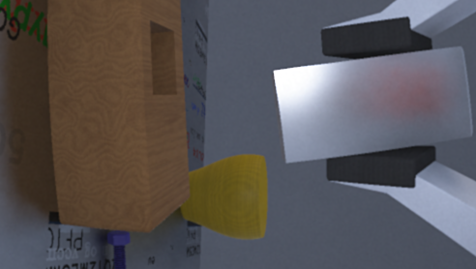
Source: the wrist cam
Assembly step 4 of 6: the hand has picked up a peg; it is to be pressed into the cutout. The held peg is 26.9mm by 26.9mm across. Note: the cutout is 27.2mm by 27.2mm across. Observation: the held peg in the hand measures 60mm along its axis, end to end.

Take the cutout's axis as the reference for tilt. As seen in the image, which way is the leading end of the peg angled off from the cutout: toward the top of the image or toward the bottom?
bottom
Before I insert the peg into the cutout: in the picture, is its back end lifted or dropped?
Lifted
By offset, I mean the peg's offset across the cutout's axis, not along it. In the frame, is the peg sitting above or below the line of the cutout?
Below
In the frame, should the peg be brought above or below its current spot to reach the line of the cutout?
Above
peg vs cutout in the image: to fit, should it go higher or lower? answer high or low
high
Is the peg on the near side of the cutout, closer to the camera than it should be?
Yes
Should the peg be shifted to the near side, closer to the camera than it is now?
No
